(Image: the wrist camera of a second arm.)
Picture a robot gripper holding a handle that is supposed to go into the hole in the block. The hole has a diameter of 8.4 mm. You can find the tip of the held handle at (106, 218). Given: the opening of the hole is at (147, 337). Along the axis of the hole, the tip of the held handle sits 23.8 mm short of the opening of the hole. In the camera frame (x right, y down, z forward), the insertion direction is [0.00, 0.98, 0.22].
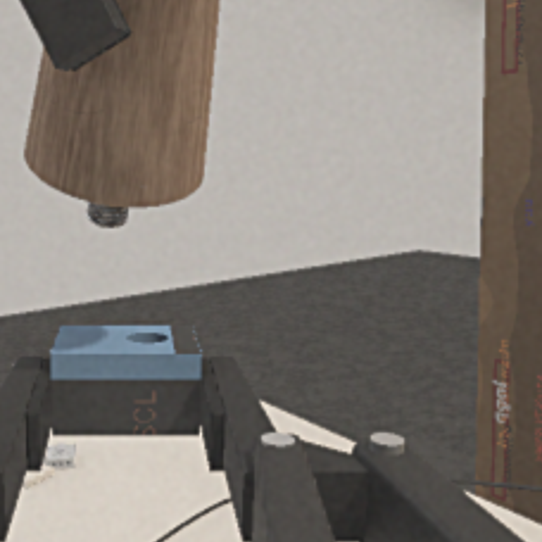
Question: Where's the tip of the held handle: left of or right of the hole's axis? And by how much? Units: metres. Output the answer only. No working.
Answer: 0.0078 m left
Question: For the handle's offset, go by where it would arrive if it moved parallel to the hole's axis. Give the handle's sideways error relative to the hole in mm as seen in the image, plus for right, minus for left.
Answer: -7.8 mm
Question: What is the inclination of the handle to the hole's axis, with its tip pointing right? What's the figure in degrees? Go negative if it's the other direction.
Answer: -8
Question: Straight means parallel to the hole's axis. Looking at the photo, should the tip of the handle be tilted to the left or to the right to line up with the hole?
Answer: To the right.
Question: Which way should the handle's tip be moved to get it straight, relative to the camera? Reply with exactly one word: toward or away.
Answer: toward
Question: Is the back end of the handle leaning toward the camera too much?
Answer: Yes
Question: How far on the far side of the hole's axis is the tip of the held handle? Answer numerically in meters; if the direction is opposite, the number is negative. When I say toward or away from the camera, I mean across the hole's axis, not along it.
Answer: -0.0023
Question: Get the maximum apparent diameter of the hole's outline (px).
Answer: 42
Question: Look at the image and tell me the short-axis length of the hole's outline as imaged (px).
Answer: 11
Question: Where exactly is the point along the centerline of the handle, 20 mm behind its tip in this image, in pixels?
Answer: (120, 120)
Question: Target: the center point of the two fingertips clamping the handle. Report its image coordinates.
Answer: (135, 65)
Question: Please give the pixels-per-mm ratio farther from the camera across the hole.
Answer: 1.3
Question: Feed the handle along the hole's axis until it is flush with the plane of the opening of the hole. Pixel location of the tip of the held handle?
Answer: (107, 340)
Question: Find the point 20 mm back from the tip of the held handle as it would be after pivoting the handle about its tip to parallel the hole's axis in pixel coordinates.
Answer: (106, 109)
